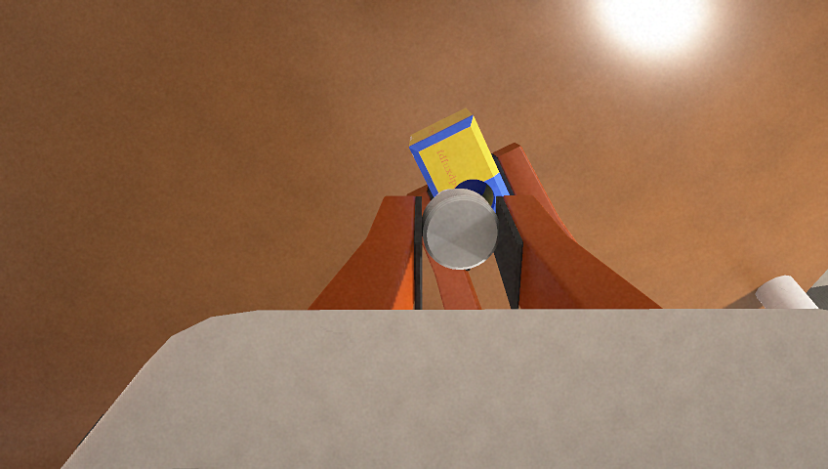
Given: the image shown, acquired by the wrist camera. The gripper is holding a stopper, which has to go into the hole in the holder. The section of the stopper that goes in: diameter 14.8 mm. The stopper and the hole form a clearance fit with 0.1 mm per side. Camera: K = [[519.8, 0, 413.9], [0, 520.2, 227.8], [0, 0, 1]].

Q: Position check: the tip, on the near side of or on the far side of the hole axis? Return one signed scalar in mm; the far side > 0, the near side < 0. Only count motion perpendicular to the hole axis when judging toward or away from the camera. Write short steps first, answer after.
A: Tip at (450, 207), hole at (472, 201)
Gap along the axis ≈ 11.7 mm
Pushed straight in, it lands at (448, 198)
Its miss has a component of 9.5 px to the near side
Scale that way ≈ 2.9 px/mm
Offset = 9.5 / 2.9 = 3.3 mm
=> -3.3
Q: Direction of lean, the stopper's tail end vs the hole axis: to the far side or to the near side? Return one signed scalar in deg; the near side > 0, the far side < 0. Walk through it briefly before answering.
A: If it were straight, the stopper would be seen about 16° from end-on
It's seen about 17° from end-on
Its tail end leans 17 - 16 = 1° to the far side, so its tip points to the near side
=> -1
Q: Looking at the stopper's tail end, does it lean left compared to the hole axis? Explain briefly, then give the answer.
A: Tip at (450, 207)
20 mm back along its center line: (458, 227)
If it were straight, that would be at (454, 227)
The difference has a component of 4.5 px right
At about 3.65 px/mm, that's 4.5 / 3.65 = 1.2 mm
Its tail end leans asin(1.2 / 20) = 3° that way, so its tip points left
=> no
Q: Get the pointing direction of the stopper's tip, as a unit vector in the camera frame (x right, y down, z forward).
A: [-0.05, -0.31, 0.95]
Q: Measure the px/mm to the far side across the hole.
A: 2.9
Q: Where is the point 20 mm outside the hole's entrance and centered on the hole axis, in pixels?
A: (478, 218)
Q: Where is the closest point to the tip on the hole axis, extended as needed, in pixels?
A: (476, 210)
